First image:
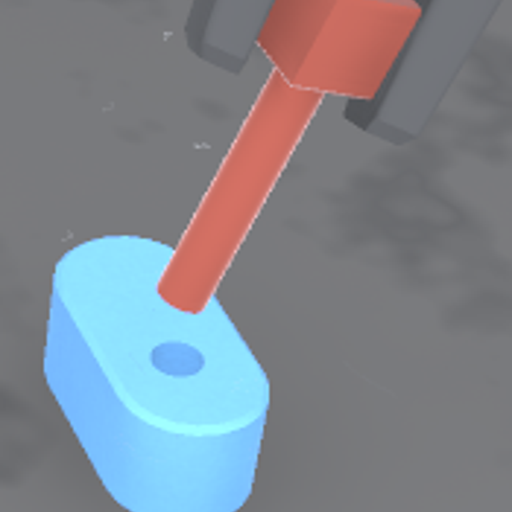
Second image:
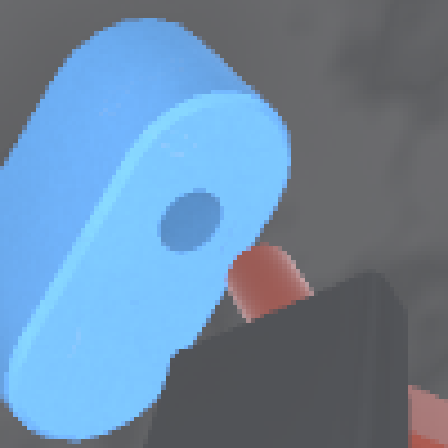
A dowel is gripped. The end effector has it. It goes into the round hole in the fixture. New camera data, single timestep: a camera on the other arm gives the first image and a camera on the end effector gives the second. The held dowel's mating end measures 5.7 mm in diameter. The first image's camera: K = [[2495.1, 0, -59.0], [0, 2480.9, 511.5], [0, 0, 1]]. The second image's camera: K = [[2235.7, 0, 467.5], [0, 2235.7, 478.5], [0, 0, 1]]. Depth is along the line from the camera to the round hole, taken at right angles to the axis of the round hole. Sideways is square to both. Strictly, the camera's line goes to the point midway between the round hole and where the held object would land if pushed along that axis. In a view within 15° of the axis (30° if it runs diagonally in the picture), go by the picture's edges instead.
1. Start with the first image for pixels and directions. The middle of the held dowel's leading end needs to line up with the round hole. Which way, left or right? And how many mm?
0.7 mm right
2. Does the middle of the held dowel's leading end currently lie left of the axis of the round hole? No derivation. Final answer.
Yes
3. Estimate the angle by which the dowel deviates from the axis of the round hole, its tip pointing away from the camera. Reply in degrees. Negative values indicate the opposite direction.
-8.7
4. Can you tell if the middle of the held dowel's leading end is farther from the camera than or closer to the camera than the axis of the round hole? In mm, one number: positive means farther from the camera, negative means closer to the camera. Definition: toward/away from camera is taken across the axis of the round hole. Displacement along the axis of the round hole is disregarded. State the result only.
-1.1
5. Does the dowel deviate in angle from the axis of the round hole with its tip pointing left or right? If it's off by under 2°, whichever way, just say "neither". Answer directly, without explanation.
Left
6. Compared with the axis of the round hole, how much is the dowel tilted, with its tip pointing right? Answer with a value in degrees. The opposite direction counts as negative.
-17.3
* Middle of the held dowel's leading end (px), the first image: (180, 296)
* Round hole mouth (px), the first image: (177, 359)
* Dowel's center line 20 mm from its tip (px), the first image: (265, 142)
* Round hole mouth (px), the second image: (190, 221)
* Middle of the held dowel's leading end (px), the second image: (261, 277)
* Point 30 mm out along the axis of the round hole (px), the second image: (382, 422)
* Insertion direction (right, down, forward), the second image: [-0.56, -0.57, 0.60]
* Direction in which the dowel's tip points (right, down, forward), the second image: [-0.32, -0.47, 0.82]
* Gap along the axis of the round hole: 9.4 mm
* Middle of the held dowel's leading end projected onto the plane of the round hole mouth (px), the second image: (204, 218)
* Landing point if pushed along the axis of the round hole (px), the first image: (169, 364)
